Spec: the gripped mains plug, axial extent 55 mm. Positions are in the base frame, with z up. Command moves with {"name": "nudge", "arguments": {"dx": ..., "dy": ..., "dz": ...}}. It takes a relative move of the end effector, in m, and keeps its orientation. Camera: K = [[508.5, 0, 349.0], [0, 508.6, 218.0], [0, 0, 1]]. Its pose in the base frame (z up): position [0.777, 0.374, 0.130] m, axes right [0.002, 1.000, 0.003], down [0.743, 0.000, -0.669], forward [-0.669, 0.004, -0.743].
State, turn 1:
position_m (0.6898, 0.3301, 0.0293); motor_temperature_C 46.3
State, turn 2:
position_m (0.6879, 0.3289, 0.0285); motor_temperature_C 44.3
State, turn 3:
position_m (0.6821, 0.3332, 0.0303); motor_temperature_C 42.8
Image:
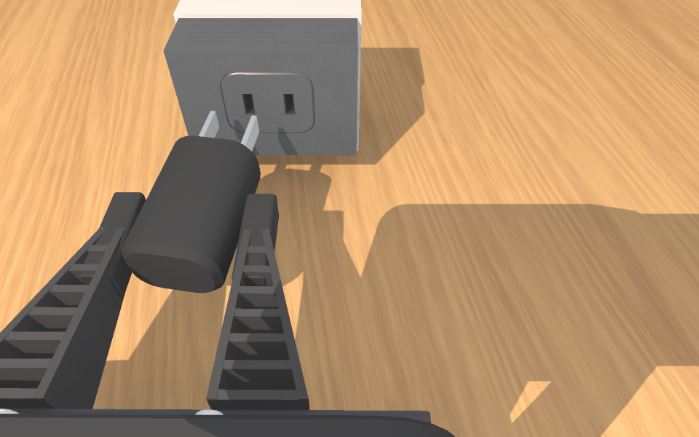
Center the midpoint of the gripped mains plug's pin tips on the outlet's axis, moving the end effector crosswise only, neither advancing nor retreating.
{"name": "nudge", "arguments": {"dx": 0.0000, "dy": 0.0095, "dz": 0.0003}}
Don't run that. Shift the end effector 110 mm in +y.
{"name": "nudge", "arguments": {"dx": 0.0000, "dy": 0.1100, "dz": 0.0000}}
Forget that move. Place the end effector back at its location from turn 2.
{"name": "nudge", "arguments": {"dx": 0.0058, "dy": -0.0043, "dz": -0.0018}}
